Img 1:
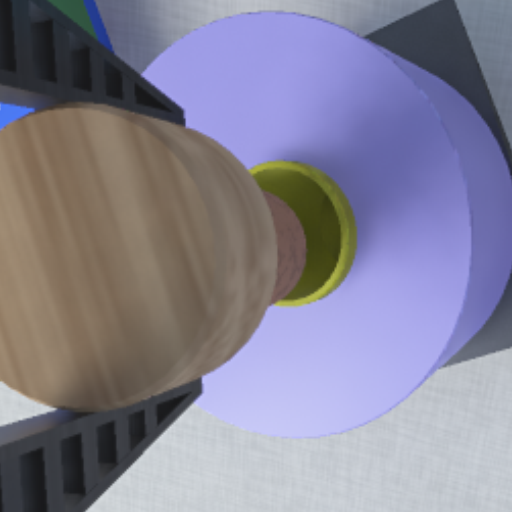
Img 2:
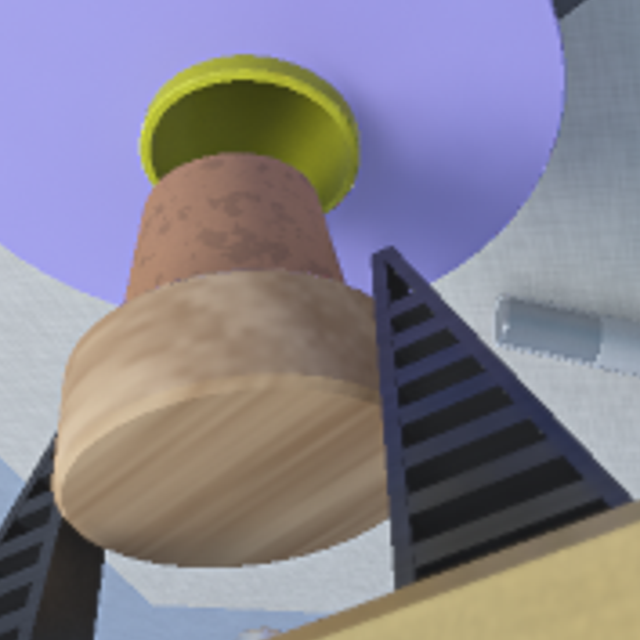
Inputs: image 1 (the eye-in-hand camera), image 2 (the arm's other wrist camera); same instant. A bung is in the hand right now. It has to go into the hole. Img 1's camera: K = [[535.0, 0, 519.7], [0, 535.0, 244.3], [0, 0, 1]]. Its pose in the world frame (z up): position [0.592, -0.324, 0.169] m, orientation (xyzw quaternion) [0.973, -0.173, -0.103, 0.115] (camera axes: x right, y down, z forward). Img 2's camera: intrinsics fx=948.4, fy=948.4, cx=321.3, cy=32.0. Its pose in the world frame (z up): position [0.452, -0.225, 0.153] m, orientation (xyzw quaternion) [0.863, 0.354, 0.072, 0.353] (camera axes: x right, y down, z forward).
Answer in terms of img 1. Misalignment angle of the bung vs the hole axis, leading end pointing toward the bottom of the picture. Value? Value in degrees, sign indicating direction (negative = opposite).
4
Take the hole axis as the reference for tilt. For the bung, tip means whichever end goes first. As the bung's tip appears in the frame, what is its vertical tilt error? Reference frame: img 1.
Tip tilted down
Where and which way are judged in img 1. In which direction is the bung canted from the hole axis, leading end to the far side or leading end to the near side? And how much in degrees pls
8 degrees to the far side
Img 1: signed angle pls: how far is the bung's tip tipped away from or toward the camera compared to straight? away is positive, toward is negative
+8°
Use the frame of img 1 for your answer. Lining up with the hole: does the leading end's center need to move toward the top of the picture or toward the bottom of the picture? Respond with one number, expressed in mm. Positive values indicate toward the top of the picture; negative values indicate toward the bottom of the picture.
2.1
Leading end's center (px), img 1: (248,249)
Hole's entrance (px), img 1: (281,235)
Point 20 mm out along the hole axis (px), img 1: (215,244)
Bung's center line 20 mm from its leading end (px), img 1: (181,252)
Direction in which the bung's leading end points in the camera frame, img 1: [0.09, -0.02, 1.00]
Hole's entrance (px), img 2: (249,158)
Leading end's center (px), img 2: (231,214)
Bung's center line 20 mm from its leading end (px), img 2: (238,331)
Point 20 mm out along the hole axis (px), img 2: (238,256)
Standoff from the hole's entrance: 11.1 mm
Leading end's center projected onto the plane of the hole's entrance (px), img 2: (238,163)
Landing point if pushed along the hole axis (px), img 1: (281,243)
